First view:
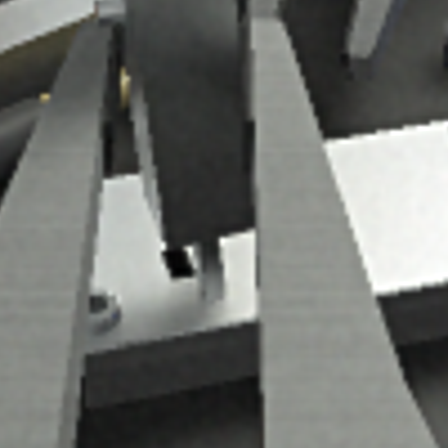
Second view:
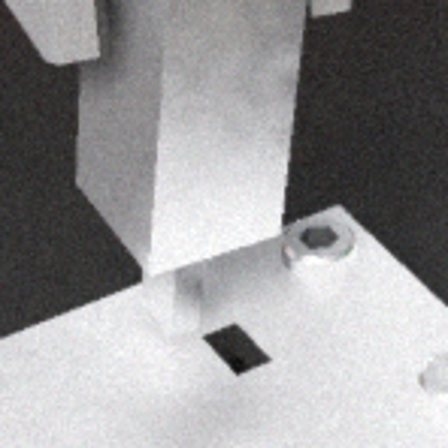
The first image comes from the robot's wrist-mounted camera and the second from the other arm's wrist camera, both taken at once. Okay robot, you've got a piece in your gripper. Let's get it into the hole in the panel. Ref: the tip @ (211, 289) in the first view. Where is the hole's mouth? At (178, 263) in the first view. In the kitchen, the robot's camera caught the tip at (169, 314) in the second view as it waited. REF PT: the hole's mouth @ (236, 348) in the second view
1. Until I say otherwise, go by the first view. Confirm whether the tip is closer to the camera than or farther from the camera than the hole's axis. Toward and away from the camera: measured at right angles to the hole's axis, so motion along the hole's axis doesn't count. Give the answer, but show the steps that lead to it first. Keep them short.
The first view: tip at (211, 289), hole at (178, 263)
The second view: tip at (169, 314), hole at (236, 348)
Let g be the gap along the axis, d the offset away from the first view's camera, and s the offset to the right in the first view
s ≈ 4.2 mm
In the first view it looks -3.2 mm out along the axis: 0.76 g + 0.65 d - 0.01 s = -3.2
In the second view it looks 3.2 mm out along the axis: 0.76 g - 0.63 d - 0.16 s = 3.2
Solving: g = 0.5 mm, d = -5.5 mm
=> Closer

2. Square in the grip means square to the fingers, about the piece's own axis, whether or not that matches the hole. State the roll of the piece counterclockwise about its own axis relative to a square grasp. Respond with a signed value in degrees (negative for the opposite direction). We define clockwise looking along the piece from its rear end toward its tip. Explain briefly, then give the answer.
Across its tip, its midline runs from (201, 291) to (222, 286)
Square in the fingers, that would run from (201, 290) to (222, 288)
So it's rolled about 15° counterclockwise
=> 15

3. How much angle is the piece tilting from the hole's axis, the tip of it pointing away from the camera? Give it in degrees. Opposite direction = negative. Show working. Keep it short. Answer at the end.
If it were straight, the piece would be seen about 48° from end-on
It's seen about 53° from end-on
Its rear end leans 53 - 48 = 5° farther from the camera, so its tip points closer to the camera
=> -5

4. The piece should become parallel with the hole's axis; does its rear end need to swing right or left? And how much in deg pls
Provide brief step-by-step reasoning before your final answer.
Tip at (211, 289)
30 mm back along its center line: (184, 80)
If it were straight, that would be at (210, 89)
The difference has a component of 26.3 px left
At about 8.58 px/mm, that's 26.3 / 8.58 = 3.1 mm
Its rear end leans asin(3.1 / 30) = 6° that way, so its tip points right
=> Right, 6 degrees

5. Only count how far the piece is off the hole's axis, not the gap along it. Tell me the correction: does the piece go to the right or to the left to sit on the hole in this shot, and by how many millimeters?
To the left, 4.2 millimeters

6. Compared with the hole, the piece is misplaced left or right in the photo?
Right

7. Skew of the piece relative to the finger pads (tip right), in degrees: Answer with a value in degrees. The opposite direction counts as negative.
6
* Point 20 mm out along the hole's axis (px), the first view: (175, 136)
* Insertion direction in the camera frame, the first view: [0.00, 0.89, 0.46]
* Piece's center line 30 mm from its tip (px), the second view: (191, 18)
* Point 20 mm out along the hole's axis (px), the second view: (224, 150)
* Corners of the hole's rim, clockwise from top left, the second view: (200, 336), (236, 322), (272, 360), (237, 375)
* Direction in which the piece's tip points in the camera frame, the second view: [-0.06, 0.67, 0.74]
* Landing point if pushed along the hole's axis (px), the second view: (169, 319)
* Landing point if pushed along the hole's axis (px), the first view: (211, 292)

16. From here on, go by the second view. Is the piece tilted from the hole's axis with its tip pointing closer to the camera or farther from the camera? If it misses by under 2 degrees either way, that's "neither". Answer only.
Farther

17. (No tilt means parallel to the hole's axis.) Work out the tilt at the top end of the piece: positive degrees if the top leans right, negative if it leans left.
+7°
